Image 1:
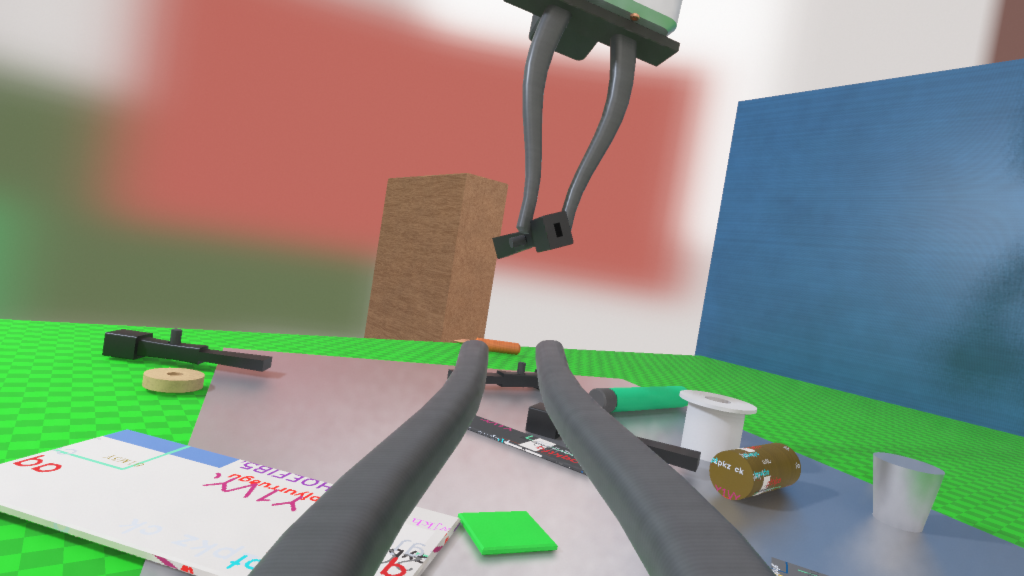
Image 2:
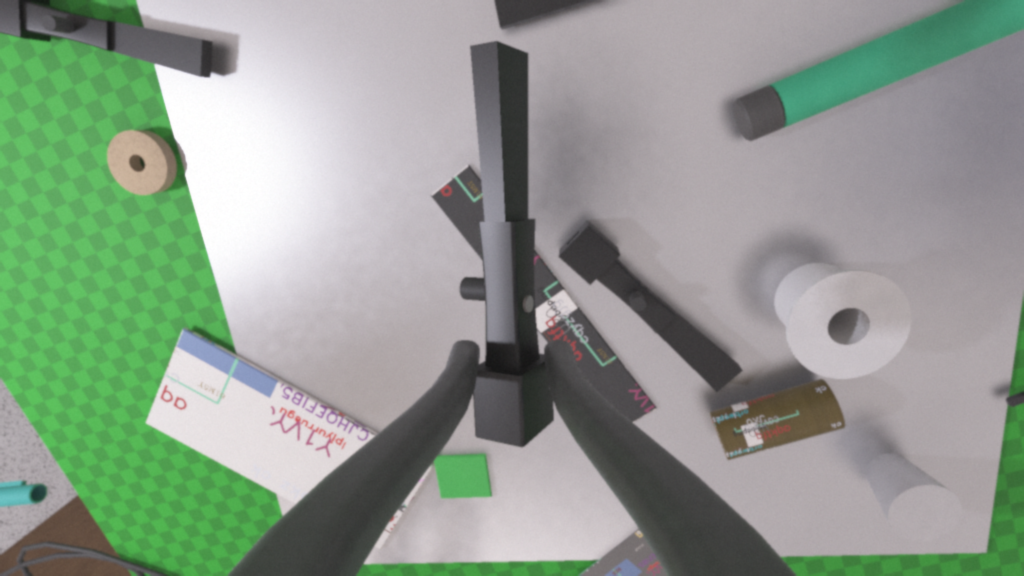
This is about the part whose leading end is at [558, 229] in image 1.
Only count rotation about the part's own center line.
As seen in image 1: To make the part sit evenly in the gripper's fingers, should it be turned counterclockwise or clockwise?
Clockwise
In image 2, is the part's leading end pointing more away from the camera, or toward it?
Away
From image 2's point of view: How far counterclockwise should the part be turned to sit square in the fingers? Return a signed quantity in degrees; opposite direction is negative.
+29
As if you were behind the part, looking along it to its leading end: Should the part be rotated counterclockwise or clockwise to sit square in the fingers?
Counterclockwise
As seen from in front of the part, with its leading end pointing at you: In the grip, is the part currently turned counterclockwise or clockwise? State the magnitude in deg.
Counterclockwise, 29°
